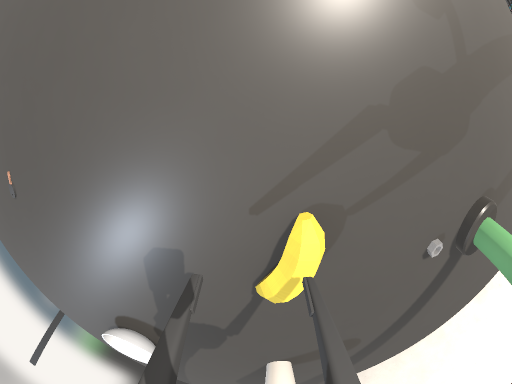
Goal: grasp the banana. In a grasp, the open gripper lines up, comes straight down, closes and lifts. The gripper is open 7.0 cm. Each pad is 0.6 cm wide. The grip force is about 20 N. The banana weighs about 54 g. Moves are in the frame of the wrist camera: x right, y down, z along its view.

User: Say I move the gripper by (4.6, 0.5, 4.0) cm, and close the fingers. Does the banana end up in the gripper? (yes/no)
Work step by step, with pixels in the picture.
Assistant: Open fingertips: (266, 265) and (340, 262)
Their height above the table: 0.6 cm
Way in: clear.
The fingers overlap it by 2.4 cm from their tips.
Width at the pads: 3.6 cm
Once gripped, the pads press on it about 10° from head-on.
Weight: about 54 g
Center of mass: (292, 269), 0.5 cm horizontally from the middle of where it's gripped
The pads can hold that.
Answer: yes

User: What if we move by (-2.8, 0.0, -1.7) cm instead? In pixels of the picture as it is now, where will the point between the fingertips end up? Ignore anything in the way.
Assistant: (207, 289)

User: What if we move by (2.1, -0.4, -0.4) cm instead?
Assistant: (284, 276)

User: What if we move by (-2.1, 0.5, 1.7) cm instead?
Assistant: (225, 276)

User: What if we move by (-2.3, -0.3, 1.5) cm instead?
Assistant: (222, 268)

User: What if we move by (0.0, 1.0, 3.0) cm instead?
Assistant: (253, 275)
